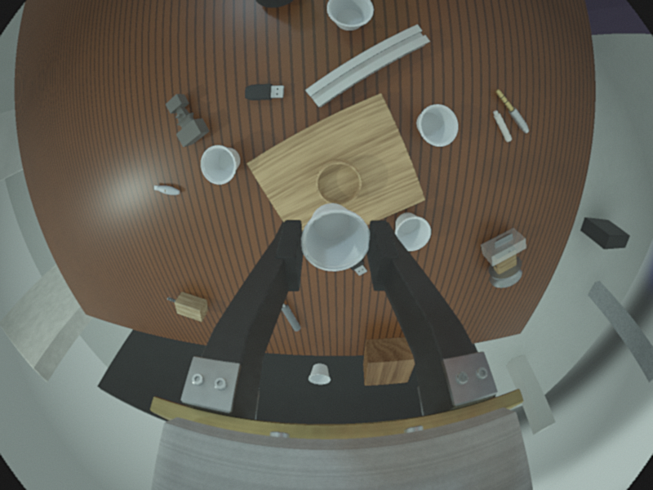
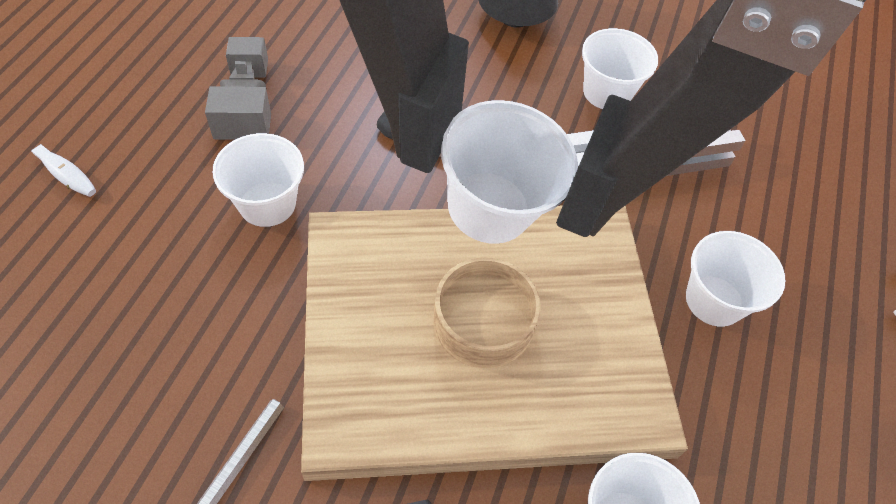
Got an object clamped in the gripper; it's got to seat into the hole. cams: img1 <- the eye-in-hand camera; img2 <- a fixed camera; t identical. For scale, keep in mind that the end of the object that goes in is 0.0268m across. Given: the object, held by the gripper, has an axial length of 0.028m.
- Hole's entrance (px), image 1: (338, 184)
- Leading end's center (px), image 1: (331, 222)
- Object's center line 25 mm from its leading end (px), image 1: (335, 240)
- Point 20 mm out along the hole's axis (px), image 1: (338, 190)
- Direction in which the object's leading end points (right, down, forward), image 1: [-0.08, -0.50, 0.86]
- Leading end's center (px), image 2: (489, 207)
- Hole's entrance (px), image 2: (488, 301)
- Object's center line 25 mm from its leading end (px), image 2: (508, 160)
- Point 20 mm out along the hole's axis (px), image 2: (493, 276)
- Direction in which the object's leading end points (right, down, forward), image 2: [-0.18, 0.49, 0.86]
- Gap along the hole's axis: 69.7 mm
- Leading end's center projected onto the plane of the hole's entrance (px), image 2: (469, 310)
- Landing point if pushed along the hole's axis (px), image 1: (333, 191)

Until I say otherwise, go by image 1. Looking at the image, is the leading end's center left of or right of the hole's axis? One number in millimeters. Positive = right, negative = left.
-5.2

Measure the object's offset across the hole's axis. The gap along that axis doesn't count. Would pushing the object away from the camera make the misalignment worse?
Yes

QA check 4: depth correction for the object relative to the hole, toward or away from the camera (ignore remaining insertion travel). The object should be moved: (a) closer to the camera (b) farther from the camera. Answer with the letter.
a

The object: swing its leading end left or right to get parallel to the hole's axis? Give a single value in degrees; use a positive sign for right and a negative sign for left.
7.3
